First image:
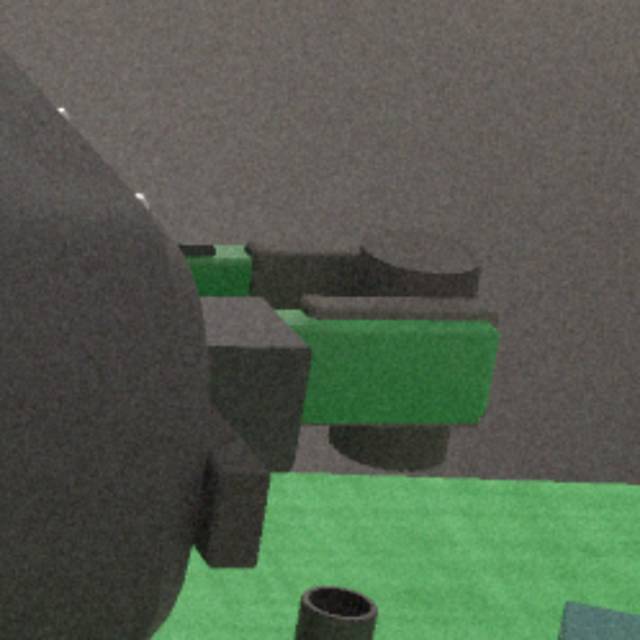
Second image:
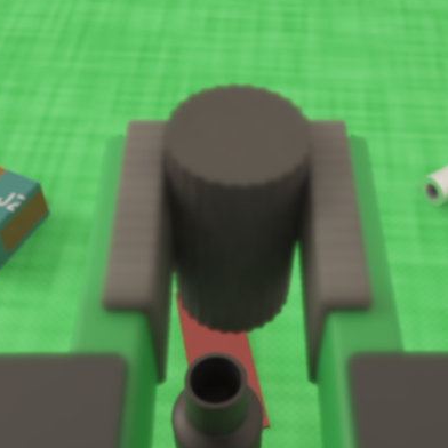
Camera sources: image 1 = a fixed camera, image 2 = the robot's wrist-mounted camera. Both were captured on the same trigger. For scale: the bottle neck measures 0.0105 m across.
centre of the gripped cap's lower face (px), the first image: (386, 446)
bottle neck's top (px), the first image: (339, 602)
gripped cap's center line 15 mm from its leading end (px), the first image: (405, 343)
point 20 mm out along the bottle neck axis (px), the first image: (363, 469)
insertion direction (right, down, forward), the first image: [-0.07, 0.93, 0.36]
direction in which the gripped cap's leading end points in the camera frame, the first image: [-0.06, 0.92, 0.38]
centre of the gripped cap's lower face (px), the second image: (232, 285)
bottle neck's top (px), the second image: (215, 379)
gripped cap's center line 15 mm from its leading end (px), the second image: (235, 212)
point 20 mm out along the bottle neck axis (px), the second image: (212, 312)
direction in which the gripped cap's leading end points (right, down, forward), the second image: [-0.03, 0.62, 0.79]
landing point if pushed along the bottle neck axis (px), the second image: (233, 372)
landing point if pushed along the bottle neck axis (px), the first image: (356, 612)
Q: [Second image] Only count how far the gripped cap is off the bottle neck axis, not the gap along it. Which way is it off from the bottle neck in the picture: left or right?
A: Right
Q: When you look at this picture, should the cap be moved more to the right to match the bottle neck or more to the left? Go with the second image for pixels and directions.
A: left
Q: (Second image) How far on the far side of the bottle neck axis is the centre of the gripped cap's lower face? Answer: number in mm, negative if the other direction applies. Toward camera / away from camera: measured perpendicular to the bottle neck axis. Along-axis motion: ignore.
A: 1
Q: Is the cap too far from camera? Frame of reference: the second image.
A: Yes
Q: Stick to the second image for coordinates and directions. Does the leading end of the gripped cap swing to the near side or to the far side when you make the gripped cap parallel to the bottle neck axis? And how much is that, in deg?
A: 1° to the near side
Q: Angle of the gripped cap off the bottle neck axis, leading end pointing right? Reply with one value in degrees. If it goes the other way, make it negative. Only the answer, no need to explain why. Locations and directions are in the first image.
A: 0
